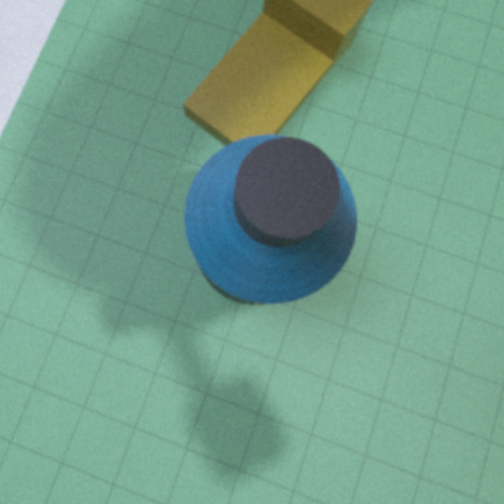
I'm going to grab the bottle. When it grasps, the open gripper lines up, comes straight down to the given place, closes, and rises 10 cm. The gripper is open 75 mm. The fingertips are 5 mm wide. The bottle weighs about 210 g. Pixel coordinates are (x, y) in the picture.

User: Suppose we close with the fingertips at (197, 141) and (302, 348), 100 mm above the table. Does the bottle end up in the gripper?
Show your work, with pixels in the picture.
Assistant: Way in: clear.
The fingers overlap it by 25 mm from their tips.
They meet a corner or a slope.
That's too steep for friction to hold.
Answer: No
